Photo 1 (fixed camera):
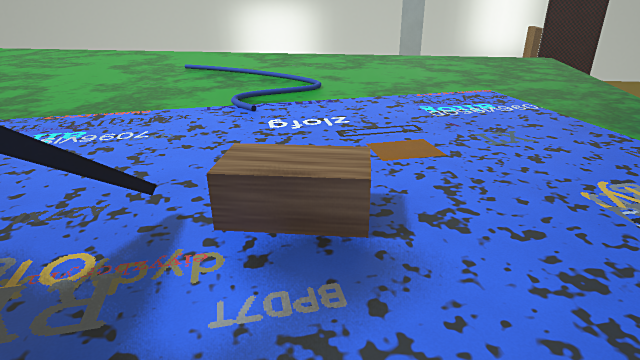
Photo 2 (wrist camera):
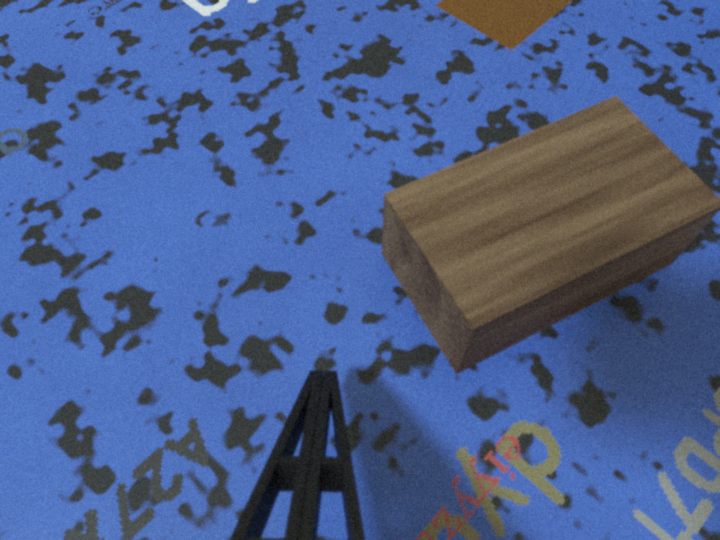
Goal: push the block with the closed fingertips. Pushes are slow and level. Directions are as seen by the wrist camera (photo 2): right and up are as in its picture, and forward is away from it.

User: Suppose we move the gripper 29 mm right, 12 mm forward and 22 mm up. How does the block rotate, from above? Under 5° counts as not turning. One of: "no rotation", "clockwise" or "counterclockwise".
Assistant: no rotation

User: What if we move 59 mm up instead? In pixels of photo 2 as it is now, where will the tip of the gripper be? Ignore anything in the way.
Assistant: (323, 103)

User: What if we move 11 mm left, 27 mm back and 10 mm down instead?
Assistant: (245, 469)

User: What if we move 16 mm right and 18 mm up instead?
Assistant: (398, 295)
